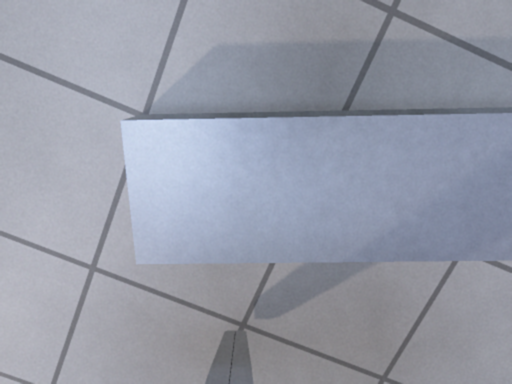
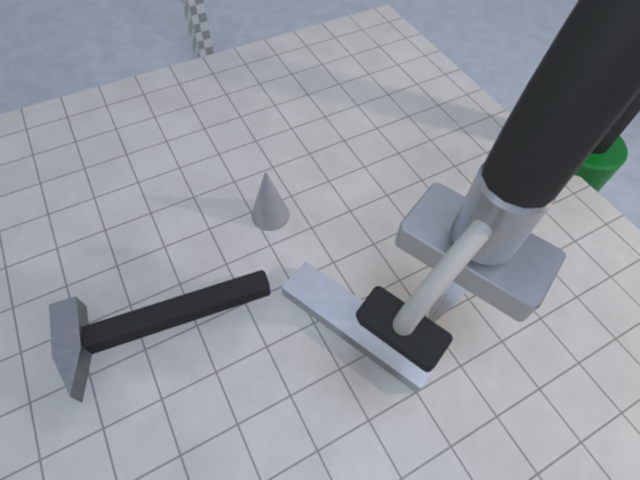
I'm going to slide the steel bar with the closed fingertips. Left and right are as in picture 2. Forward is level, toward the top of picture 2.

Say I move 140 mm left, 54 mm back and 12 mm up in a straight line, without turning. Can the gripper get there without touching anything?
No
